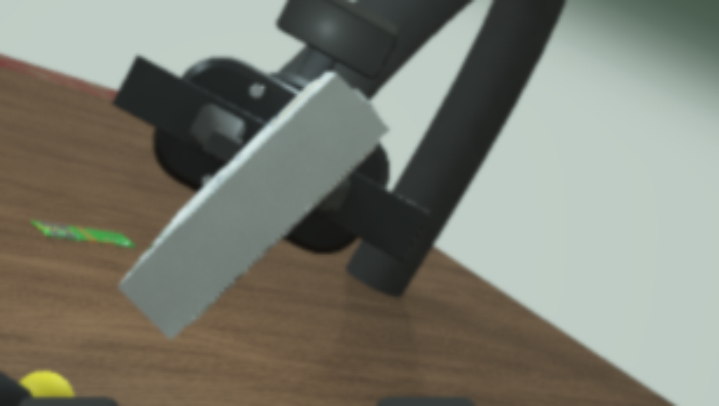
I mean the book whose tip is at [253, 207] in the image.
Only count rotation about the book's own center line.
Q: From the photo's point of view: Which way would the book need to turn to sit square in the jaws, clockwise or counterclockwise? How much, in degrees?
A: counterclockwise, 17.3 deg

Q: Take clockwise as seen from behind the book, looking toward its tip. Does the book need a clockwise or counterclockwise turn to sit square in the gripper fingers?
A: clockwise

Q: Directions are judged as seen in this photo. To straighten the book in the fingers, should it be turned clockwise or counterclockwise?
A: counterclockwise
